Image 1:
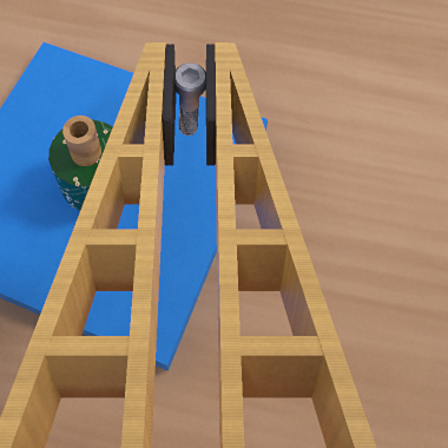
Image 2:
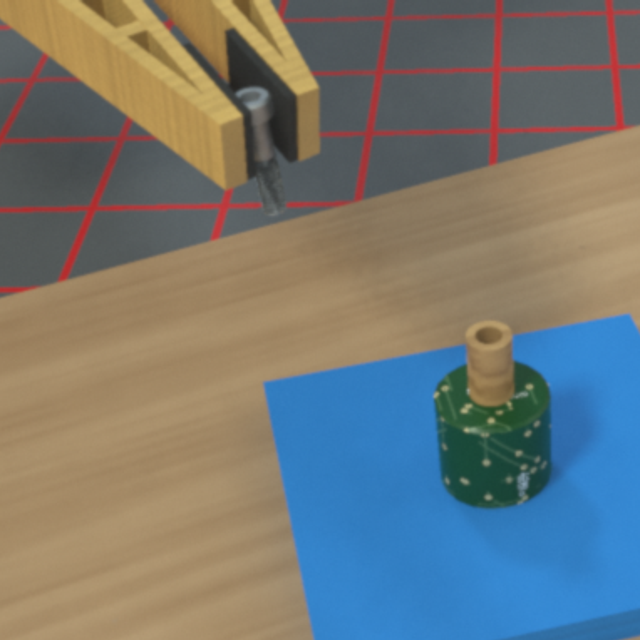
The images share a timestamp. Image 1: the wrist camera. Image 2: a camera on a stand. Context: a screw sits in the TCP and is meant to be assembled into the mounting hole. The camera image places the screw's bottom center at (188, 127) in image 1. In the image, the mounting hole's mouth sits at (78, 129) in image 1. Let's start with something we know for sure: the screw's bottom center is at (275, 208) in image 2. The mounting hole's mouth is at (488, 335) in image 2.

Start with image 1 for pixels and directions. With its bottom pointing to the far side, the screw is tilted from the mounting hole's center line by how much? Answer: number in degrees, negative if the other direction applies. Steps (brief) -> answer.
Bottom at (188, 127)
20 mm back along its center line: (190, 76)
If it were straight, that would be at (185, 75)
The difference has a component of 2.5 px to the near side
At about 4.6 px/mm, that's 2.5 / 4.6 = 0.5 mm
Its top leans asin(0.5 / 20) = 1° that way, so its bottom points to the far side
So: 1
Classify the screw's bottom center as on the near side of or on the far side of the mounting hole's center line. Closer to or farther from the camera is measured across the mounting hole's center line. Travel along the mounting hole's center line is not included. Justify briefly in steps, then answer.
Image 1: bottom at (188, 127), mounting hole at (78, 129)
Image 2: bottom at (275, 208), mounting hole at (488, 335)
Let g be the gap along the axis, d the offset away from image 1's camera, and s the offset to the right in image 1
s ≈ 24.5 mm
In image 1 it looks -6.6 mm out along the axis: 0.51 g + 0.86 d - 0.11 s = -6.6
In image 2 it looks 21.9 mm out along the axis: 0.78 g - 0.43 d - 0.46 s = 21.9
Solving: g = 30.2 mm, d = -22.4 mm
So: near side
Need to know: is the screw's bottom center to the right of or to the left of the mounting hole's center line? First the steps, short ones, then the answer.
Bottom at (188, 127), mounting hole at (78, 129)
Gap along the axis ≈ 30.4 mm
Pushed straight in, it lands at (191, 188)
Its miss has a component of 98.7 px right
Scale that way ≈ 4.03 px/mm
Offset = 98.7 / 4.03 = 24.5 mm
So: right
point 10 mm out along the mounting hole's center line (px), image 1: (72, 109)
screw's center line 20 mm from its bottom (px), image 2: (250, 98)
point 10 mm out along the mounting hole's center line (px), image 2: (486, 290)
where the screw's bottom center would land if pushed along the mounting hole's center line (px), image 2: (299, 354)
